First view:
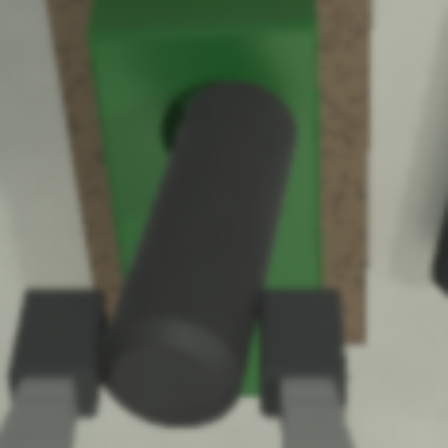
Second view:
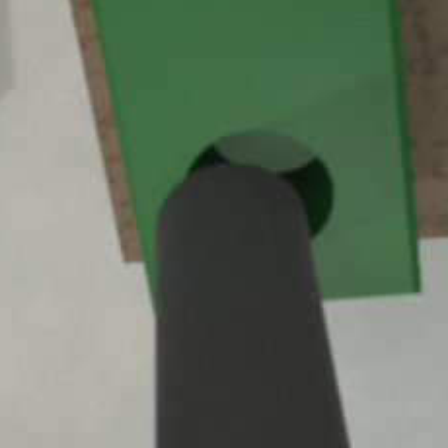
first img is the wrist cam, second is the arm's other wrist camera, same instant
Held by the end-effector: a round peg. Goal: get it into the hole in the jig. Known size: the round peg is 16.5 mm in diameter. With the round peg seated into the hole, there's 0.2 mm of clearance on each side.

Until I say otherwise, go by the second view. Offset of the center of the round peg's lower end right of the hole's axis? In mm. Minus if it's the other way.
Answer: -3

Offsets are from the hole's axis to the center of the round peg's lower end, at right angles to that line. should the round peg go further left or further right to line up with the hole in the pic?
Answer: further right

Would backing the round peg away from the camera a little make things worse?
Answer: Yes

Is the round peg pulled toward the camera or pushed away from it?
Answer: pushed

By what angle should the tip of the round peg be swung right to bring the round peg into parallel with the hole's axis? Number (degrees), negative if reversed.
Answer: +9

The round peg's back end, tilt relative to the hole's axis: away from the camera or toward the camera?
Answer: toward

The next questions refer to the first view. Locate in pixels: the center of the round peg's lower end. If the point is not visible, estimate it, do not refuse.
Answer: [242, 125]

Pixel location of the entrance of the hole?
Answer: [219, 133]

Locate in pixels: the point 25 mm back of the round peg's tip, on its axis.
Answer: [212, 226]

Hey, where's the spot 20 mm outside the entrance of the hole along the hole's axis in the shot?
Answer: [217, 212]

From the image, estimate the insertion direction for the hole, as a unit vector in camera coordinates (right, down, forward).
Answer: [0.00, -0.66, 0.75]

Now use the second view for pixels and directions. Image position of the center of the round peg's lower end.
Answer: [229, 216]

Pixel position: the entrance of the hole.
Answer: [259, 195]

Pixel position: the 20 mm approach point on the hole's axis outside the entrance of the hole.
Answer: [243, 312]

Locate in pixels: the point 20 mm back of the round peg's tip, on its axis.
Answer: [241, 334]

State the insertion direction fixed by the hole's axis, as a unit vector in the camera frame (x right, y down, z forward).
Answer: [-0.03, -0.41, 0.91]

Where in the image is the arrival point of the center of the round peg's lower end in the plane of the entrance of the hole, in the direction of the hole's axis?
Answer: [230, 211]

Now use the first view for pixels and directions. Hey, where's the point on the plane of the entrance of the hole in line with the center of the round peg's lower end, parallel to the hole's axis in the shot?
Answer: [242, 121]
